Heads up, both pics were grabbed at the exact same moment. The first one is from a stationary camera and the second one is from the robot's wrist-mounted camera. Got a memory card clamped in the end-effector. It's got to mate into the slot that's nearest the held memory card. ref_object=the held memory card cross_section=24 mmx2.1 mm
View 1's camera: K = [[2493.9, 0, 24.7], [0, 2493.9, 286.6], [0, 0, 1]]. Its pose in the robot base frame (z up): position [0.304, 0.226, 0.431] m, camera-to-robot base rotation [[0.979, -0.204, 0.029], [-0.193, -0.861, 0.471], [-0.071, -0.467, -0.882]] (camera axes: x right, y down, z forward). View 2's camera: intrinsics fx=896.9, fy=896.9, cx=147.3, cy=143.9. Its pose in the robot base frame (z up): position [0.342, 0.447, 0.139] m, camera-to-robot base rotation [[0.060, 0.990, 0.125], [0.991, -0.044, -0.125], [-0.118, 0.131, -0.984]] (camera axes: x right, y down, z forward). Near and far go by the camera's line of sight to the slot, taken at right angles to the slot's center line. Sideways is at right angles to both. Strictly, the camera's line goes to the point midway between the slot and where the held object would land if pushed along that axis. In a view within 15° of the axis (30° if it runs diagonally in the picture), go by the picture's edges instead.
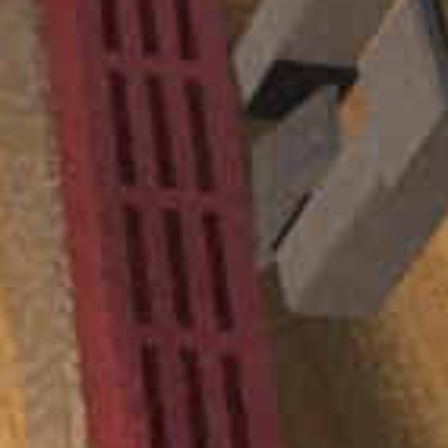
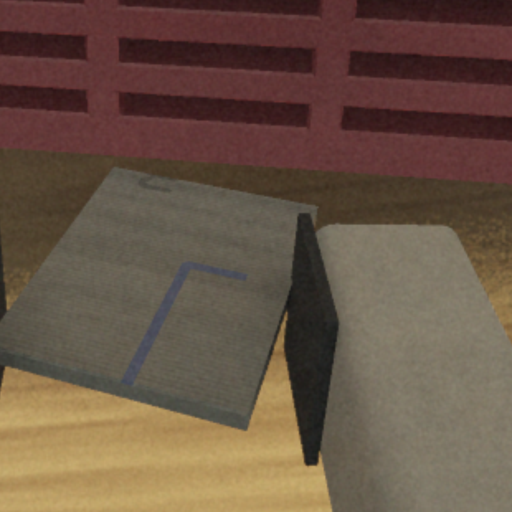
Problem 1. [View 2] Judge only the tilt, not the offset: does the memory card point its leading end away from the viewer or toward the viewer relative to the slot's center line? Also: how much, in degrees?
Toward, 1 deg

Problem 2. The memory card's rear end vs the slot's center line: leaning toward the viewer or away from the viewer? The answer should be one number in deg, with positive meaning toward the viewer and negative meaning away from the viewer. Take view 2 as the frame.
-1

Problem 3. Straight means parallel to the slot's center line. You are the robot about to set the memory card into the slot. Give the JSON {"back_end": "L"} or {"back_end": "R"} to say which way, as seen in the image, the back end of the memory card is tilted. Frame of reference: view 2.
{"back_end": "L"}

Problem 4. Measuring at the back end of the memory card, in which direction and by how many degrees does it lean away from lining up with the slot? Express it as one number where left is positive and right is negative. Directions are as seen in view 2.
+12°

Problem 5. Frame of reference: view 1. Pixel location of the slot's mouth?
(218, 270)

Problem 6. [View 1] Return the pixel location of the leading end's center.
(258, 209)

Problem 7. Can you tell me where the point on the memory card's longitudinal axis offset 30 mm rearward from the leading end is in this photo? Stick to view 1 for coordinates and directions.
(331, 155)

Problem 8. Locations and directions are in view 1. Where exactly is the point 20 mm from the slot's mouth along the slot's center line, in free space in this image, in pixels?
(260, 217)

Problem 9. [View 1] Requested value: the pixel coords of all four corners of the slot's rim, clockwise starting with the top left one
(202, 210), (219, 212), (235, 331), (217, 330)

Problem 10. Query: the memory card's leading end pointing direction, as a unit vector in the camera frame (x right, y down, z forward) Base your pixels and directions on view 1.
[-0.32, 0.28, 0.90]

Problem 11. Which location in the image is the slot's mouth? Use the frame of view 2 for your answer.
(212, 111)

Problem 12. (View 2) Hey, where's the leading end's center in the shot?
(212, 192)

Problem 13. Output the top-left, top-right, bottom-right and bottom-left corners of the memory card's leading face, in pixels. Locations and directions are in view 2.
(114, 166), (318, 205), (316, 221), (114, 181)

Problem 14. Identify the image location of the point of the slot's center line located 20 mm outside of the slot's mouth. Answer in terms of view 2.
(200, 191)

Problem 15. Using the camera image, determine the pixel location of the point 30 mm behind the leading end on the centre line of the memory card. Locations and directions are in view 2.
(118, 371)

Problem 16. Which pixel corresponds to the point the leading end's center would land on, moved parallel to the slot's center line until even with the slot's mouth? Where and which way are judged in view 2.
(222, 110)

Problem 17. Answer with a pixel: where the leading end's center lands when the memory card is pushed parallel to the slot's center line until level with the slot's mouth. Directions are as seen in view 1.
(216, 263)
